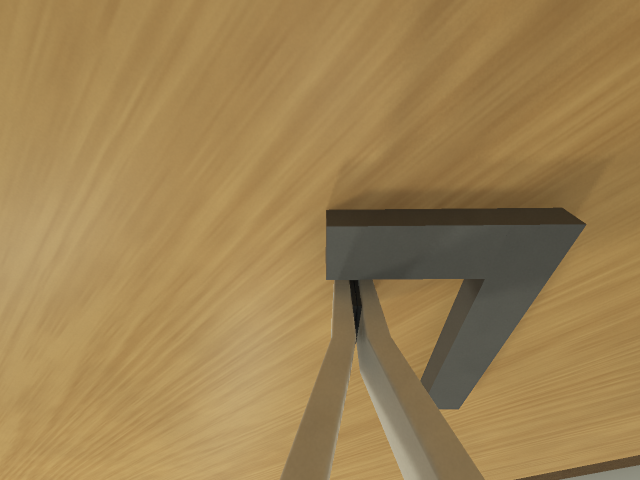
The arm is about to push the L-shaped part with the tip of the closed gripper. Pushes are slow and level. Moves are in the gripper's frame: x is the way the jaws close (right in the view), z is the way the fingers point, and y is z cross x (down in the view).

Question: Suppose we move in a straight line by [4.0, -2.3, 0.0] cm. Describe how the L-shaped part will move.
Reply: It slides, and turns clockwise by about 20° (seen from above).

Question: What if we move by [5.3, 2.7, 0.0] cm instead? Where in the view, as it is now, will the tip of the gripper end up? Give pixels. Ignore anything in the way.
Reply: [456, 335]

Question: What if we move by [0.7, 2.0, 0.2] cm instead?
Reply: [362, 321]

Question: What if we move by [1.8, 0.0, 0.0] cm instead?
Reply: [392, 296]

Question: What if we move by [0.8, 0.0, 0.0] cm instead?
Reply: [369, 296]

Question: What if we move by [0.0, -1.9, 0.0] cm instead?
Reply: [354, 262]

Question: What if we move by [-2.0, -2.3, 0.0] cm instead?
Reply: [300, 252]
